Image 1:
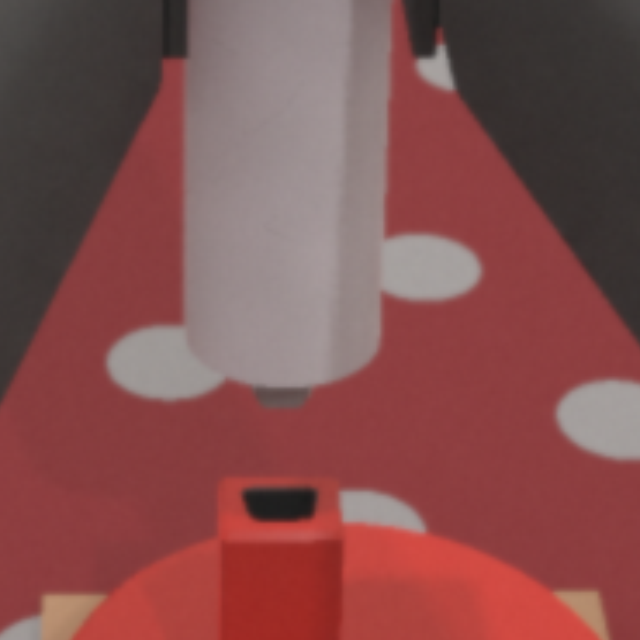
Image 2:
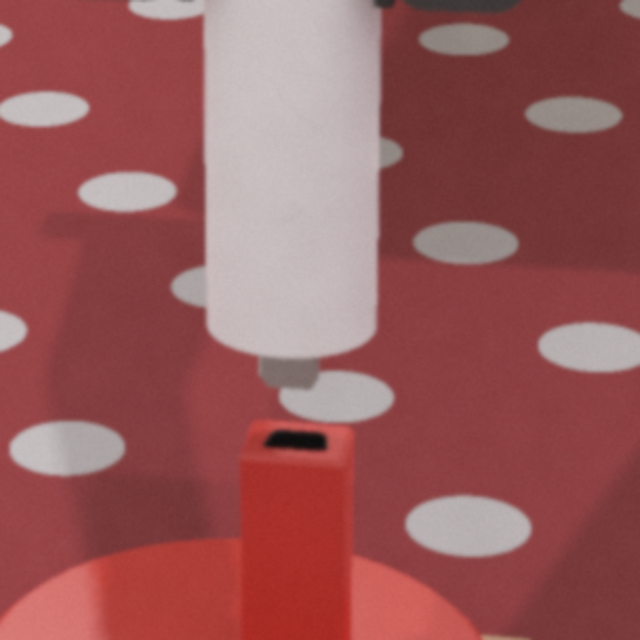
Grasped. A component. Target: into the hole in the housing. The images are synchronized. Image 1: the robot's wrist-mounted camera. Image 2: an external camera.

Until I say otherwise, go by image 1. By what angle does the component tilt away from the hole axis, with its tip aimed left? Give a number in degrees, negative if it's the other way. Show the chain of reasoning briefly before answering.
Tip at (281,397)
20 mm back along its center line: (286,127)
If it were straight, that would be at (286,127)
The difference has a component of 0.0 px left
At about 16.42 px/mm, that's 0.0 / 16.42 = 0.0 mm
Its top leans asin(0.0 / 20) = 0° that way
Answer: 0
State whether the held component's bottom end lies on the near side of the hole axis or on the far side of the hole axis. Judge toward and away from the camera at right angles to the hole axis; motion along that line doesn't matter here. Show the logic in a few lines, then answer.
Image 1: tip at (281,397), hole at (280,503)
Image 2: tip at (291,382), hole at (297,439)
Let g be the gap along the axis, d the offset away from image 1's camera, and s the offset to the right in image 1
s ≈ -0.1 mm
In image 1 it looks 6.6 mm out along the axis: 0.79 g + 0.62 d = 6.6
In image 2 it looks 4.3 mm out along the axis: 0.89 g - 0.46 d + 0.09 s = 4.3
Solving: g = 6.2 mm, d = 2.7 mm
Answer: far side
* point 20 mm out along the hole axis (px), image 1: (285,239)
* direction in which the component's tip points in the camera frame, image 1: [0.01, 0.91, 0.42]
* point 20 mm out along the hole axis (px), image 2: (298,198)
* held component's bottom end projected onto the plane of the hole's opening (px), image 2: (290,456)
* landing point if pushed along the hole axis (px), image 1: (280,476)
